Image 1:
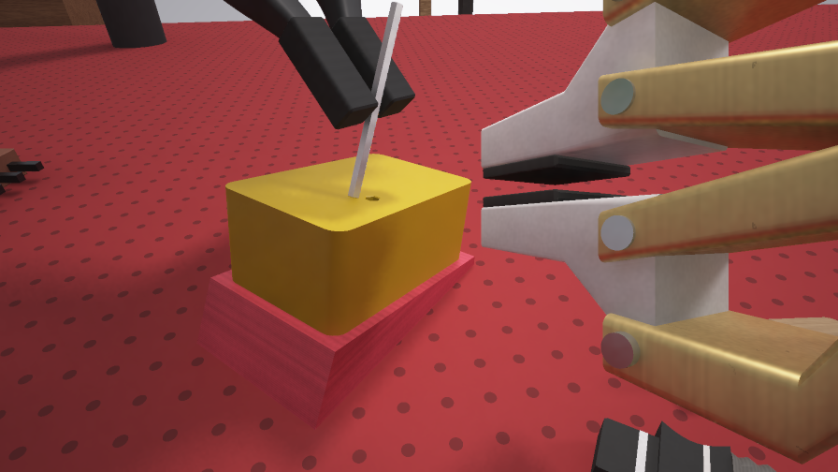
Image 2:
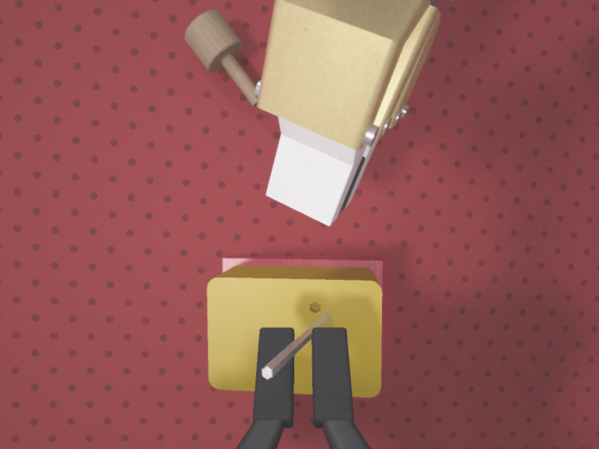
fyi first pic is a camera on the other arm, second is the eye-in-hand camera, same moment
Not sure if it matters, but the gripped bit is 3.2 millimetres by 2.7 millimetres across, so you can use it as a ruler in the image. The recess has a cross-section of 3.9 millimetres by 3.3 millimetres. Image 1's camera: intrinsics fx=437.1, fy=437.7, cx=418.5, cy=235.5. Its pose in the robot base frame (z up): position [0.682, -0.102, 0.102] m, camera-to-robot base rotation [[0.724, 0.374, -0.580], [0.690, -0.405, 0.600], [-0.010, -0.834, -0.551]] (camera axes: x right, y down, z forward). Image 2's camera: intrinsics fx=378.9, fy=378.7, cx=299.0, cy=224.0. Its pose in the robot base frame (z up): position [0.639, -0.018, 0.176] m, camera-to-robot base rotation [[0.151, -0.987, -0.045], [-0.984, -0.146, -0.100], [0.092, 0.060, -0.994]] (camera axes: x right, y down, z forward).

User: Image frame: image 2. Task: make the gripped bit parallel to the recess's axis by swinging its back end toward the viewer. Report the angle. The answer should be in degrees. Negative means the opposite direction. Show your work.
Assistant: Tip at (327, 316)
30 mm back along its center line: (293, 348)
If it were straight, that would be at (322, 350)
The difference has a component of 5.6 px away from the viewer
At about 3.67 px/mm, that's 5.6 / 3.67 = 1.5 mm
Its back end leans asin(1.5 / 30) = 3° that way, so its tip points toward the viewer
So: +3
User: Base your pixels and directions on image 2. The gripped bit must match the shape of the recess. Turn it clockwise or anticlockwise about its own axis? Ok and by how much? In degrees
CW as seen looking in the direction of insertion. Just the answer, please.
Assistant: 5° clockwise
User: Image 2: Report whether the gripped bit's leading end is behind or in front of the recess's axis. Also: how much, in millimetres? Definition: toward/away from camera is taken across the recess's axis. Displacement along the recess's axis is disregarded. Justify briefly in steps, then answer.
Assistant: Image 2: tip at (327, 316), recess at (315, 308)
Image 1: tip at (353, 197), recess at (372, 198)
Let g be the gap along the axis, d the offset away from image 2's camera, and s the offset to the right in image 2
s ≈ 4.6 mm
In image 2 it looks 1.6 mm out along the axis: 0.28 g + 0.96 d - 0.06 s = 1.6
In image 1 it looks -0.1 mm out along the axis: 0.94 g + 0.25 d - 0.22 s = -0.1
Solving: g = 0.5 mm, d = 1.8 mm
So: 1.8 mm behind
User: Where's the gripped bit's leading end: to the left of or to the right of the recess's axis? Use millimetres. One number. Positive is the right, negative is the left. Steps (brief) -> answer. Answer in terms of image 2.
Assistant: Tip at (327, 316), recess at (315, 308)
Gap along the axis ≈ 0.5 mm
Pushed straight in, it lands at (327, 316)
Its miss has a component of 13.6 px to the right
Scale that way ≈ 2.94 px/mm
Offset = 13.6 / 2.94 = 4.6 mm
So: +4.6
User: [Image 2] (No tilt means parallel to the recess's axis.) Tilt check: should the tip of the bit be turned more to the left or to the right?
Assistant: left
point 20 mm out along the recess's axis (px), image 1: (377, 117)
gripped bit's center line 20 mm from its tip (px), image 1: (371, 116)
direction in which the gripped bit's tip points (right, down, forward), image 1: [-0.25, 0.95, 0.18]
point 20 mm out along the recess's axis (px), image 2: (310, 327)
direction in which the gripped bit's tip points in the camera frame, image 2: [0.37, -0.06, 0.93]
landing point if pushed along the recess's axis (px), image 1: (353, 199)
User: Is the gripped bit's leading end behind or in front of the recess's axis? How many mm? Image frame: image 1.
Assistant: 1.6 mm in front
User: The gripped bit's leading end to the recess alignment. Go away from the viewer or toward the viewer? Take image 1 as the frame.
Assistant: away
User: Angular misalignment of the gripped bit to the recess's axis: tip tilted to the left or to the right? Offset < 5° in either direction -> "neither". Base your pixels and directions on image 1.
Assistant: left
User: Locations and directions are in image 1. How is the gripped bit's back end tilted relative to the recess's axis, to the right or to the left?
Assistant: right
